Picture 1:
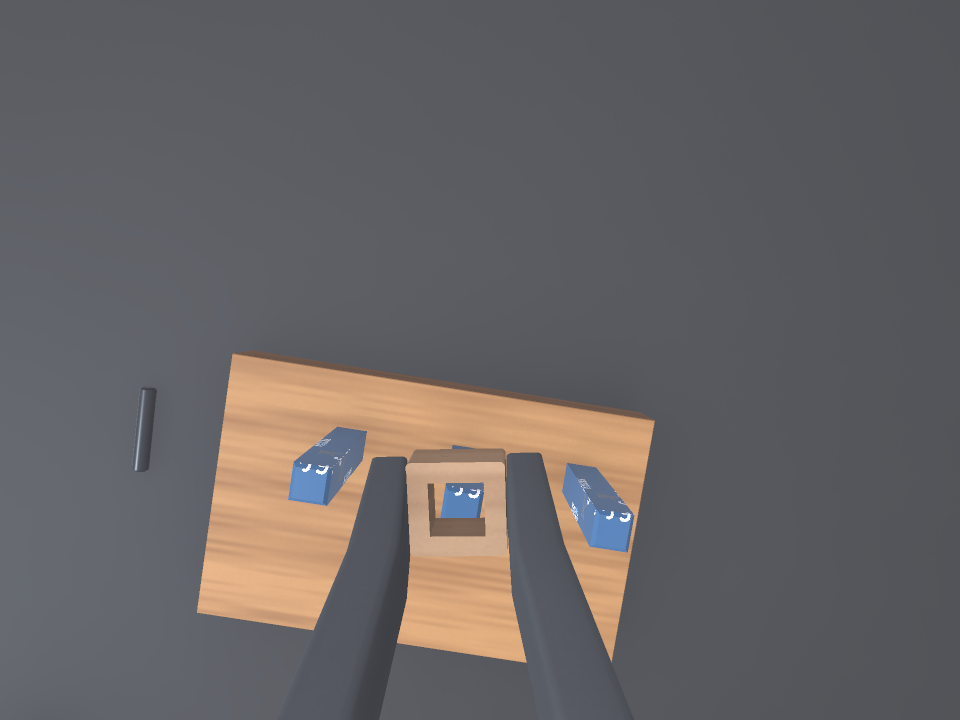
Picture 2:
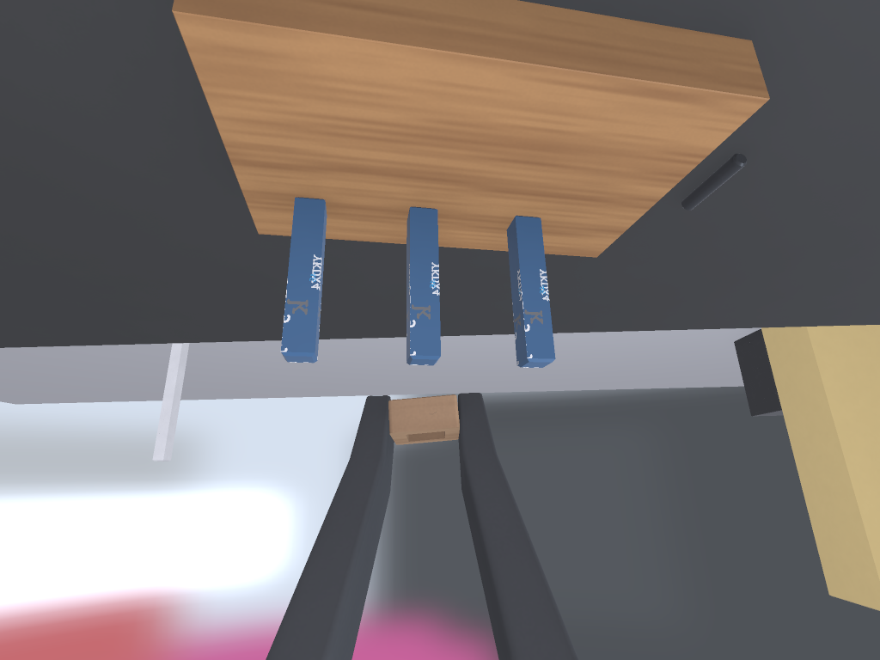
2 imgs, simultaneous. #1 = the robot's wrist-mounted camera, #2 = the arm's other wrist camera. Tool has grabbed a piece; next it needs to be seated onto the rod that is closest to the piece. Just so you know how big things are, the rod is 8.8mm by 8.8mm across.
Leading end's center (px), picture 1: [460, 493]
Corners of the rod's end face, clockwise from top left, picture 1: [448, 490], [479, 495], [474, 526], [443, 521]
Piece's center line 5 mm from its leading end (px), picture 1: [458, 501]
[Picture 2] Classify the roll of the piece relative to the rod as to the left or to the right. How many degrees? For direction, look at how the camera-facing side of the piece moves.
Left, 11 deg
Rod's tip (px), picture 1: [461, 508]
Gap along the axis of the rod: 11 mm
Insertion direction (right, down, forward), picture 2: [-0.02, -0.95, 0.31]
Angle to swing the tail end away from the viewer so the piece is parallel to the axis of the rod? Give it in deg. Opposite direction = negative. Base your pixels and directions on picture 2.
6
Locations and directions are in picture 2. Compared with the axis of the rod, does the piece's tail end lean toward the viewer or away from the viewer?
Toward
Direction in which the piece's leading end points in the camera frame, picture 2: [-0.08, -0.91, 0.40]
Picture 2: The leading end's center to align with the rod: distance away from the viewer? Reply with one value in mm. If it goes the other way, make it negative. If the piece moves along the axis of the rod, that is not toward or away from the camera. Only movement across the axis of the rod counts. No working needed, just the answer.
-7
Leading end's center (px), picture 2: [424, 405]
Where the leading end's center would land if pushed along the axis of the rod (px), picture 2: [423, 367]
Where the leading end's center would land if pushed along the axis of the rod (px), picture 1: [461, 479]
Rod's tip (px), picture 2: [423, 362]
